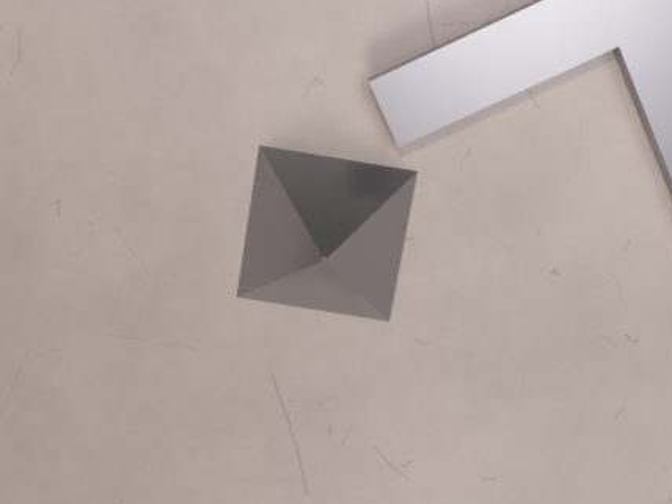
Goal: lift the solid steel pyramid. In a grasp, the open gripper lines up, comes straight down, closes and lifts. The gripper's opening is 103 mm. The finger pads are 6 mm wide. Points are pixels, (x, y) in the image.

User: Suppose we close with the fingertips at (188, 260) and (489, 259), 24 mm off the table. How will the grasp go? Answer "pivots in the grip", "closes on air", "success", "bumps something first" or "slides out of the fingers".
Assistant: slides out of the fingers
